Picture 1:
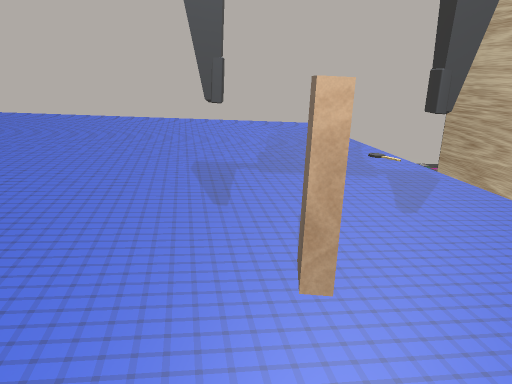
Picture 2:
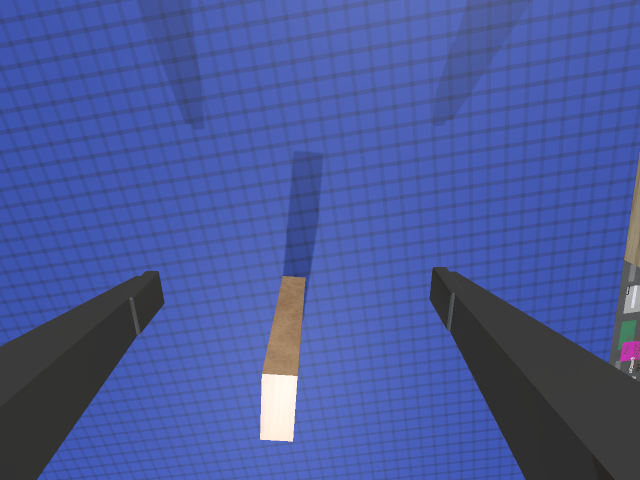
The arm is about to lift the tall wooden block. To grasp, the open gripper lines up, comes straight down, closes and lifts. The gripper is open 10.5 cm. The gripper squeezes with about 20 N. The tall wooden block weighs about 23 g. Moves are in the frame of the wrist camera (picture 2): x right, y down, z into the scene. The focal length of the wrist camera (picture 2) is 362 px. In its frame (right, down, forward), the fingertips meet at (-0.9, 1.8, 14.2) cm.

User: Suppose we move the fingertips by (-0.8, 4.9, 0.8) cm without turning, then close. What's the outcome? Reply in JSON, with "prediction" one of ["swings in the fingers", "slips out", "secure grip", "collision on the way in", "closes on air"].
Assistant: {"prediction": "secure grip"}
